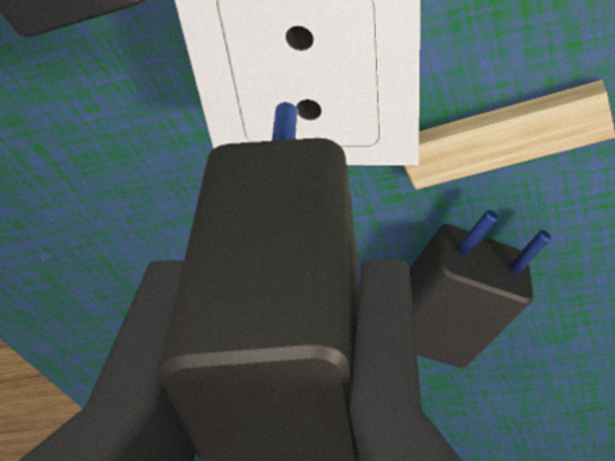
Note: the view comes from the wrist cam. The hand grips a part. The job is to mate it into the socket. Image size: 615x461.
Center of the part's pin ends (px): [293, 149]
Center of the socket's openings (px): [304, 75]
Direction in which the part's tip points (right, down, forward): [-0.08, -0.68, 0.73]
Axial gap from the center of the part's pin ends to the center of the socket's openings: 26.5 mm
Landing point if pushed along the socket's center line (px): [309, 75]
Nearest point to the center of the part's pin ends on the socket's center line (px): [287, 149]
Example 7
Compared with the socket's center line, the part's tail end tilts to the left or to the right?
Right
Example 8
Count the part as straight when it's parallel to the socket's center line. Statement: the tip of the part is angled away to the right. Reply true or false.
false
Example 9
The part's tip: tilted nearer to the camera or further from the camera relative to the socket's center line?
Further
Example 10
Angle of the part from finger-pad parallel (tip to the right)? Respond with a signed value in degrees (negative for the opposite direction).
-5.3
